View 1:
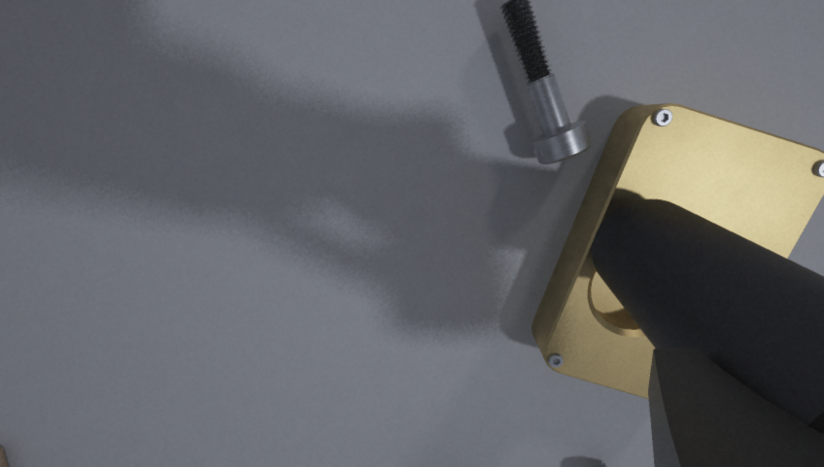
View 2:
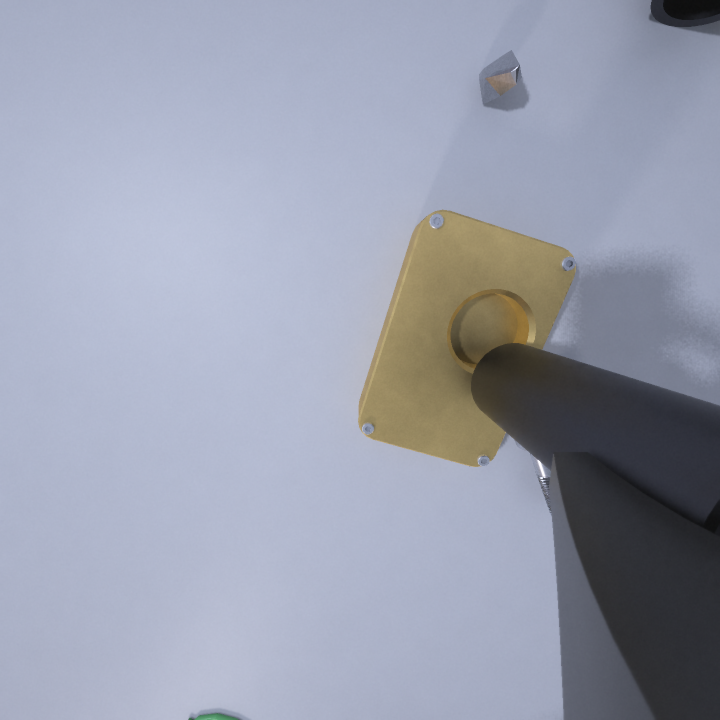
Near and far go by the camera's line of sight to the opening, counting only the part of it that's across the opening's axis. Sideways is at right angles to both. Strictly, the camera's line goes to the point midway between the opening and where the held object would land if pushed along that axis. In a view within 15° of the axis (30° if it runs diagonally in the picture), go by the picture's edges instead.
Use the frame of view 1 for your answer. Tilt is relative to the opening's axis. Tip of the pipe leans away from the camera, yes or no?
Yes
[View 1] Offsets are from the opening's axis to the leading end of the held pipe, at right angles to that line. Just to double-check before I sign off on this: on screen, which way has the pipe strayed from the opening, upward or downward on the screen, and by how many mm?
Upward, 12 mm
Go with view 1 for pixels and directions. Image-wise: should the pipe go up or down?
Down
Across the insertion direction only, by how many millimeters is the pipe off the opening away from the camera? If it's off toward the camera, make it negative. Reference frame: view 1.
-15 mm
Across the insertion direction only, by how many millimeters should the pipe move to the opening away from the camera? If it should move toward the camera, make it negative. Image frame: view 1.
+15 mm
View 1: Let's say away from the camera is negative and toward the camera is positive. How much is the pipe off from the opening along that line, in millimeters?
+15 mm
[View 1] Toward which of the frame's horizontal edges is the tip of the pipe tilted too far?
Toward the top edge
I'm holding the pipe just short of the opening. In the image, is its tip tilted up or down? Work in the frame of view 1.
Up
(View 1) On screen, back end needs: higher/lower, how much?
Higher, 4°
